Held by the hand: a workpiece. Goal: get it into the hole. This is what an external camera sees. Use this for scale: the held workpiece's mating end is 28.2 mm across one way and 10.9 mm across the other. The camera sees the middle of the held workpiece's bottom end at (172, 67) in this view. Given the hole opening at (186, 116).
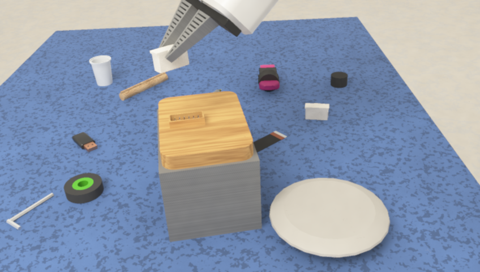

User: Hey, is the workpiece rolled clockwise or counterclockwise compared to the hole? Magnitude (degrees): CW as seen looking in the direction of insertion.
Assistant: 28 degrees counterclockwise
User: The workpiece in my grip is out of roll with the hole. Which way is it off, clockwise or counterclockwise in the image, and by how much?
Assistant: Counterclockwise, by 28°.
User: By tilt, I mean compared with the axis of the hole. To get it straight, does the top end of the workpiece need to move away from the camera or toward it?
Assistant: Toward
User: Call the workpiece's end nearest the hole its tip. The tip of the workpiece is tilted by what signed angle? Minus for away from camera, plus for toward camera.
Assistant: +4°
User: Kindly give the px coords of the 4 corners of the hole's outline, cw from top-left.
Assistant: (170, 115), (201, 111), (203, 117), (170, 121)
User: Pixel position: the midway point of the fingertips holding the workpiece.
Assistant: (164, 56)
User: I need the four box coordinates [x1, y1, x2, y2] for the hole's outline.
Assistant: [170, 111, 203, 121]
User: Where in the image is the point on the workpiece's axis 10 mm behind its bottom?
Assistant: (170, 56)
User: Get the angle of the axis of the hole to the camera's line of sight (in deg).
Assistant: 62
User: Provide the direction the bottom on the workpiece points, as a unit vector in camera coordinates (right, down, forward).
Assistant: [0.09, 0.88, 0.46]
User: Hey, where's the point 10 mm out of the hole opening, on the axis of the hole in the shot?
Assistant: (185, 106)
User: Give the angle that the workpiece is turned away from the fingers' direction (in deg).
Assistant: 48
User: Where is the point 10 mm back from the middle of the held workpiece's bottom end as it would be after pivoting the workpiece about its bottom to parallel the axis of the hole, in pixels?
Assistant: (170, 56)
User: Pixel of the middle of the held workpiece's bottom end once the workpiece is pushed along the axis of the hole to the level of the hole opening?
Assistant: (178, 116)
